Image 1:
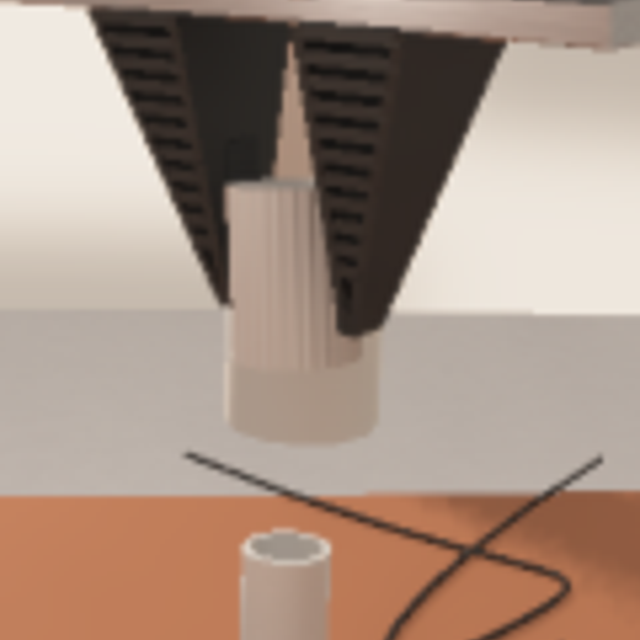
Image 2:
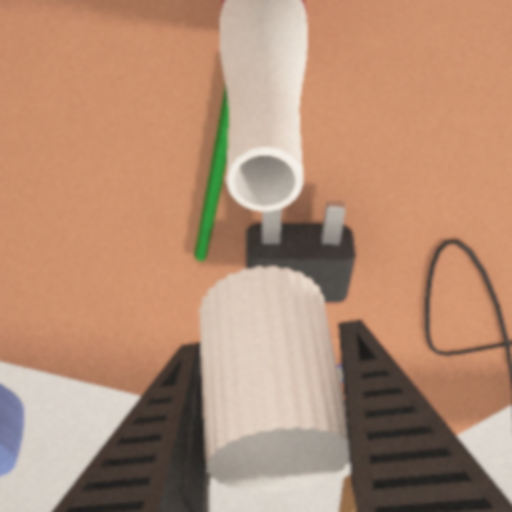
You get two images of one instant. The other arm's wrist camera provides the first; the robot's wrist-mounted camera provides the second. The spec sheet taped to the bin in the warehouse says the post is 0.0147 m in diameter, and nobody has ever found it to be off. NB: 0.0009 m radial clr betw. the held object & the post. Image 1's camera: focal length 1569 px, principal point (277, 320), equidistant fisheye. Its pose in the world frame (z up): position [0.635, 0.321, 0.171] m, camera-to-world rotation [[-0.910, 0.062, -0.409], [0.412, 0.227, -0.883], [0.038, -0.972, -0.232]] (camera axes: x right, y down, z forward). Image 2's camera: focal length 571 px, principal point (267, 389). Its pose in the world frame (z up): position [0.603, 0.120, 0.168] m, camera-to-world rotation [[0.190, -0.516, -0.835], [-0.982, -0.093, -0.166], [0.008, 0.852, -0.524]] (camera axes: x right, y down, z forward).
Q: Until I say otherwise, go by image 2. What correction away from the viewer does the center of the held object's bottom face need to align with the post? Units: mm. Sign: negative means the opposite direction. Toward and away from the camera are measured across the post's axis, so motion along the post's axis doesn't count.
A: 0
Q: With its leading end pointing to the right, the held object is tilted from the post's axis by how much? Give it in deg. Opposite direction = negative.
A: -5
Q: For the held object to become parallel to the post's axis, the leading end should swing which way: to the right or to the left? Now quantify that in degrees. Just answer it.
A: right, 5°
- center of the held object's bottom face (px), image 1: (297, 357)
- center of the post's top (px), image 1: (287, 546)
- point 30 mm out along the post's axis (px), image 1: (294, 370)
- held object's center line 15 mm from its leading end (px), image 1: (294, 263)
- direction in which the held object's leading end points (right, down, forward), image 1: [0.03, 0.98, 0.17]
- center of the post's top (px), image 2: (264, 181)
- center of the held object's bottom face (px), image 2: (261, 311)
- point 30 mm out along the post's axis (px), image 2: (265, 301)
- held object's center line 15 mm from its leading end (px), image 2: (271, 387)
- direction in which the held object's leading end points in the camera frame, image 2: [-0.10, -0.84, 0.54]
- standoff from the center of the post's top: 32 mm
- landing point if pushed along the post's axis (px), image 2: (261, 181)
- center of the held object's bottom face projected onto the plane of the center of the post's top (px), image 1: (289, 548)
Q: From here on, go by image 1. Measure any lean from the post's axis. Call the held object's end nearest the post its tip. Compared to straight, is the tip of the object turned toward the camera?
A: Yes
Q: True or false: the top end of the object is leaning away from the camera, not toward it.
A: True
